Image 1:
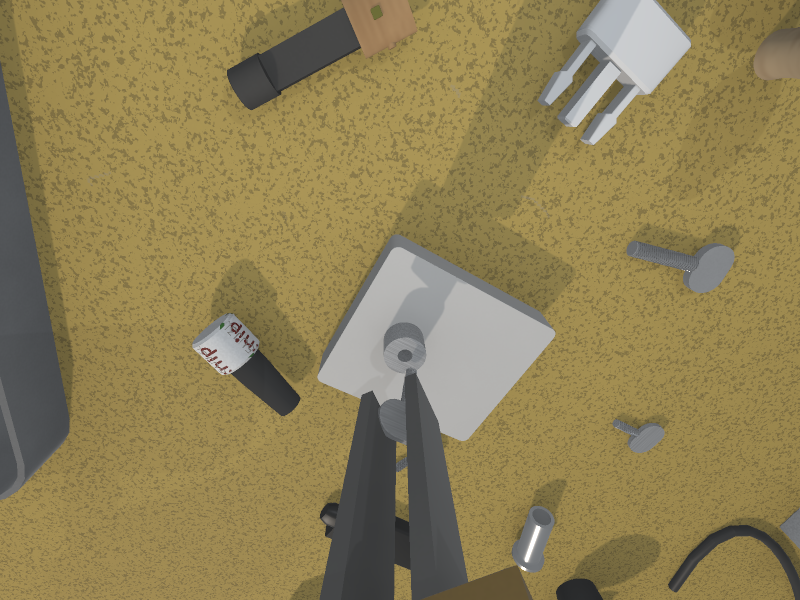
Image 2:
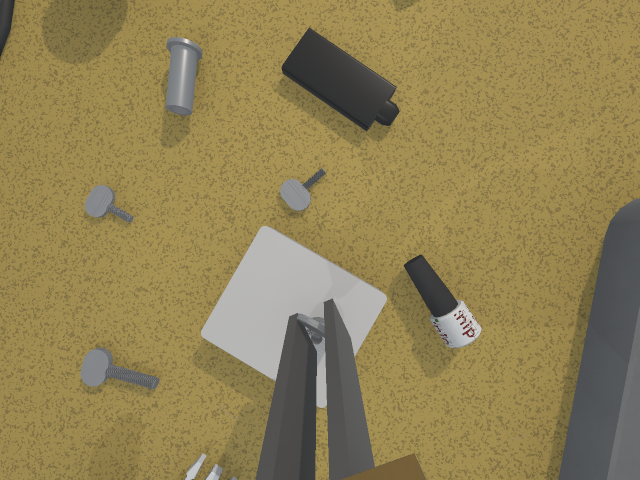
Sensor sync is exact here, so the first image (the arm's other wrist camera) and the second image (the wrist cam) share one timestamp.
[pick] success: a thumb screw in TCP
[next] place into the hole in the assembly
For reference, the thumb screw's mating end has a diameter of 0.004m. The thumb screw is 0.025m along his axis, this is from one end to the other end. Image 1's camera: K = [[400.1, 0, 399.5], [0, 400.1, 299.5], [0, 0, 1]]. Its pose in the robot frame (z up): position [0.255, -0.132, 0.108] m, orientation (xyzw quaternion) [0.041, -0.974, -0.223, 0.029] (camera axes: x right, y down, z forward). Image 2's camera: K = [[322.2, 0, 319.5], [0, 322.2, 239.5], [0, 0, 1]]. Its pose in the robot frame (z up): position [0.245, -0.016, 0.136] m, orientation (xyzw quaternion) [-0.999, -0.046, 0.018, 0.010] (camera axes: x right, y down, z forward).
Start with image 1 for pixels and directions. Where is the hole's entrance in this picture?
(405, 355)
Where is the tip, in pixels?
(411, 371)
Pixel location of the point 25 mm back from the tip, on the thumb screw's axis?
(401, 439)
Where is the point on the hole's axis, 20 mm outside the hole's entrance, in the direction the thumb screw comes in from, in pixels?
(408, 393)
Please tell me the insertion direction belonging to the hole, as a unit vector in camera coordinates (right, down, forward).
[-0.04, -0.44, 0.90]
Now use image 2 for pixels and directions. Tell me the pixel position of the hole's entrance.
(316, 338)
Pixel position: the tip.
(311, 330)
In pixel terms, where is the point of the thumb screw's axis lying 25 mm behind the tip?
(319, 327)
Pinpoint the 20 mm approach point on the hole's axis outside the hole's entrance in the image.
(314, 353)
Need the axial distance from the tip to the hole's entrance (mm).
3 mm
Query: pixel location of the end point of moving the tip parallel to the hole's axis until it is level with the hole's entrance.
(311, 329)
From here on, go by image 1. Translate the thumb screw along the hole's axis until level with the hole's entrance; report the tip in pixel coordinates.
(410, 365)
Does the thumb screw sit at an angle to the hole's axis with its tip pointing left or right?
Right
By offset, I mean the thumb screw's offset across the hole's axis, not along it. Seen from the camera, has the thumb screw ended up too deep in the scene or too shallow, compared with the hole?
Too deep
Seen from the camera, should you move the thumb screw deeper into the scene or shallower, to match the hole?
Shallower
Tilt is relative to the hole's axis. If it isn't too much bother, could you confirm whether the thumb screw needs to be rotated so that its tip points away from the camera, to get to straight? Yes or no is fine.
Yes
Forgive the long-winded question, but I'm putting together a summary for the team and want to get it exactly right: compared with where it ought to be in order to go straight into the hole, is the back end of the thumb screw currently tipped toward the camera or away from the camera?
Away
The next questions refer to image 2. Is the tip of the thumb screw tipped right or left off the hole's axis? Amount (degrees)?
Left, 7°
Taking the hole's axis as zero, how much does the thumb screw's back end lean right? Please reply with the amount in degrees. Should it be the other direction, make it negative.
7
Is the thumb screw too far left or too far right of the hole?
left
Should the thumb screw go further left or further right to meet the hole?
right
